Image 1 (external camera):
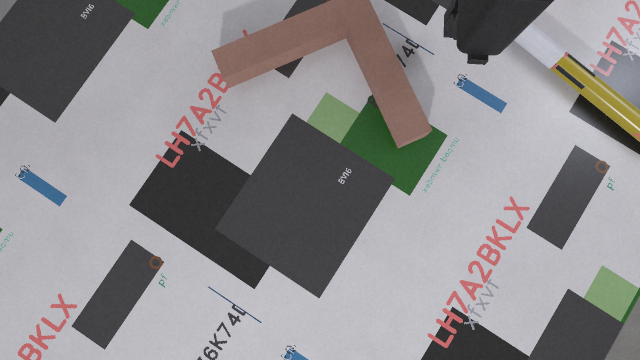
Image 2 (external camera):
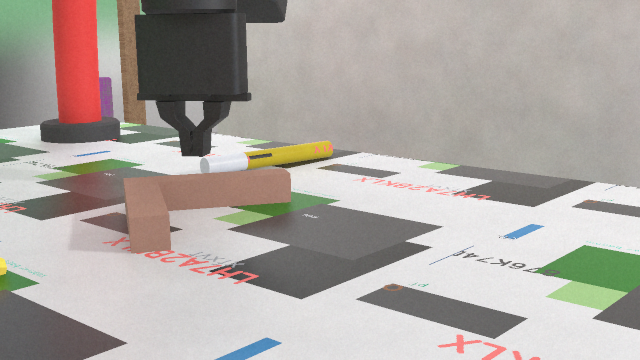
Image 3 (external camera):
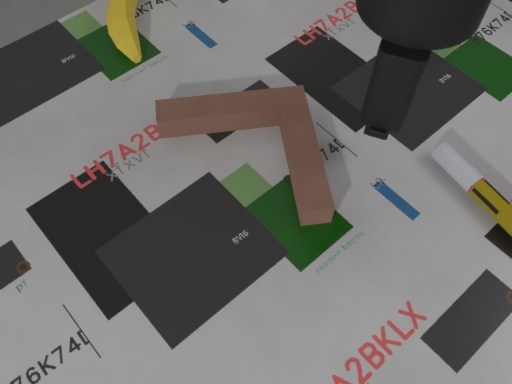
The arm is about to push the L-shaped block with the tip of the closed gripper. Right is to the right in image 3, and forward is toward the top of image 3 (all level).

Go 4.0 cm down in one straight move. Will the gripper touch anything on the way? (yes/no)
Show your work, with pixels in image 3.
Path of the gripper's tip: (377, 128) to (367, 158)
Height above the table: 2.8 cm to -1.2 cm
After 2.8 cm, a finger hits the table at (359, 147).
Answer: yes
